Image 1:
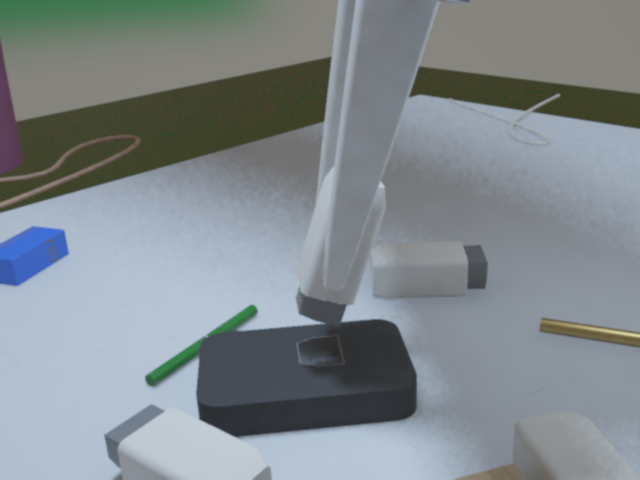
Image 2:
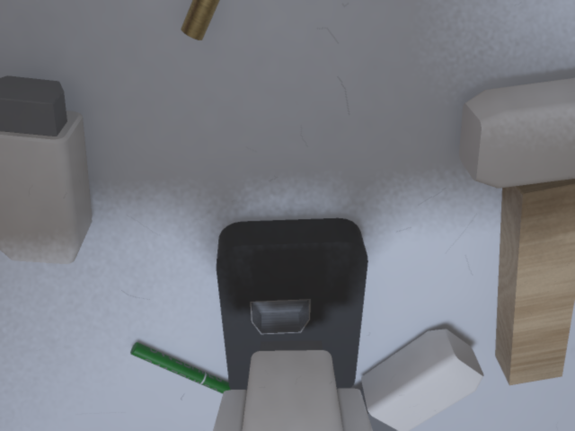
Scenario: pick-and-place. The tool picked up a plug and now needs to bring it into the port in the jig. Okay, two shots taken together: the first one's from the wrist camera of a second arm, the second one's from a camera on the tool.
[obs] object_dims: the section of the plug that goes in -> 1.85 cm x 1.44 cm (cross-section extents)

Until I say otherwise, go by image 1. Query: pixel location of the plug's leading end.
[316, 310]
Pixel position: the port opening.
[319, 351]
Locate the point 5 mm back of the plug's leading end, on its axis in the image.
[320, 297]
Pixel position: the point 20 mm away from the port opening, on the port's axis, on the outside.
[317, 302]
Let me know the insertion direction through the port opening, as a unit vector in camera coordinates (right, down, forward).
[0.04, 0.92, 0.39]
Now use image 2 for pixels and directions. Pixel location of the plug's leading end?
[291, 361]
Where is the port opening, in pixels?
[280, 317]
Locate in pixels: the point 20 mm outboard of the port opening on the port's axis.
[283, 365]
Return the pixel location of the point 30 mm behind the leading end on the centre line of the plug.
[292, 426]
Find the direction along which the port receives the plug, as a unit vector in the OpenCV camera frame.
[-0.05, -0.57, 0.82]
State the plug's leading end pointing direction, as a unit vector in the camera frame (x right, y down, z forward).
[0.00, -0.27, 0.96]
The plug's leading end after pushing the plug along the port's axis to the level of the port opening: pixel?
[288, 318]
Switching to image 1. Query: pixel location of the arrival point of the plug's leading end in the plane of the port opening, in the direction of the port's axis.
[318, 355]
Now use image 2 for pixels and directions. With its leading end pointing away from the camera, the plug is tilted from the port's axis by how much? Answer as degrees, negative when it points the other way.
19
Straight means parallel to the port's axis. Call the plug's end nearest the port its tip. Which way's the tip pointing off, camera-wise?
Away from the camera.
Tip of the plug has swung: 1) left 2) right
2
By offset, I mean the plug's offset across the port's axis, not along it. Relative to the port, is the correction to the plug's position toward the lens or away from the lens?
Toward the lens
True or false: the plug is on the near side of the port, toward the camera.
False
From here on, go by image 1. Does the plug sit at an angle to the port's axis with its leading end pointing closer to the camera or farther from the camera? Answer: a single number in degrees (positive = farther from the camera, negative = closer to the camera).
-4
